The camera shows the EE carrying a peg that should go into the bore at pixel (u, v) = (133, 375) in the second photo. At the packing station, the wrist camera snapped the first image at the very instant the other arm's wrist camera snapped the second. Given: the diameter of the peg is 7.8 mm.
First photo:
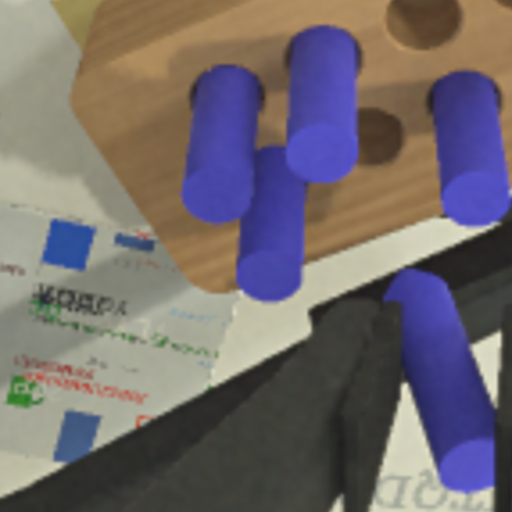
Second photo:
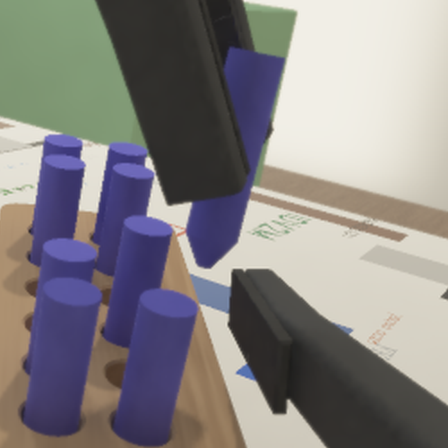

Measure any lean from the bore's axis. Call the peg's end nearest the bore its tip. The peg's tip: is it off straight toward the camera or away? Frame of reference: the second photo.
Toward, by 11°.
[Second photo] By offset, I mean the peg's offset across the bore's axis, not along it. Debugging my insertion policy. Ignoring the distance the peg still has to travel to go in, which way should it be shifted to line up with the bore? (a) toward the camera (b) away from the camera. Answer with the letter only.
a
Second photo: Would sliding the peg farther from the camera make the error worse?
Yes
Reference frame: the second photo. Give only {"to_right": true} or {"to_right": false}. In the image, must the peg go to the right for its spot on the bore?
{"to_right": false}
